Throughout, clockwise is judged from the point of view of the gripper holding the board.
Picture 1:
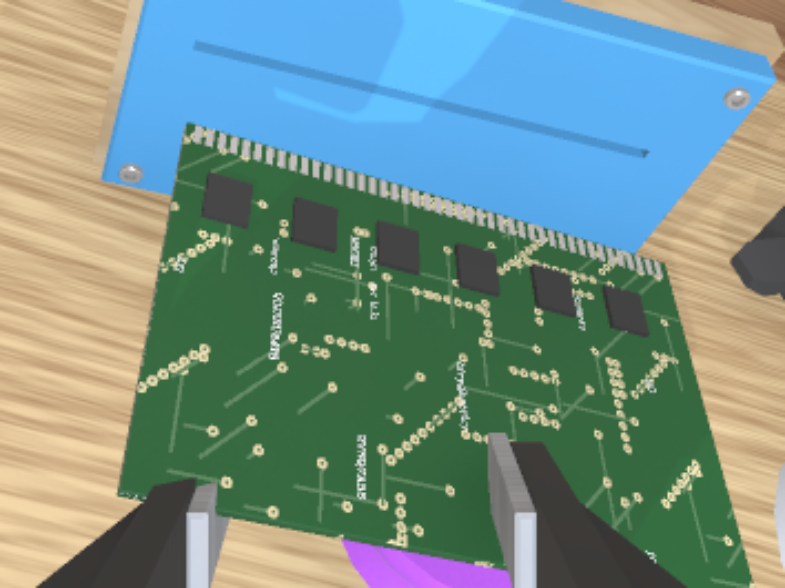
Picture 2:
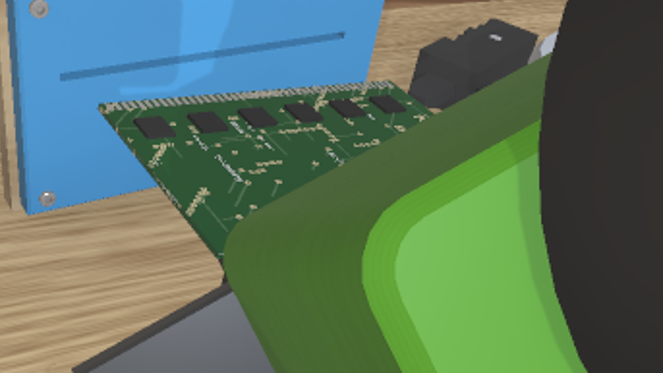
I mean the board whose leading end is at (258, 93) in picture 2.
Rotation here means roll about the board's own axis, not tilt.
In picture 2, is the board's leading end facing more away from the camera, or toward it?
Away
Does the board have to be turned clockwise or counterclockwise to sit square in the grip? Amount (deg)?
Counterclockwise, 24°
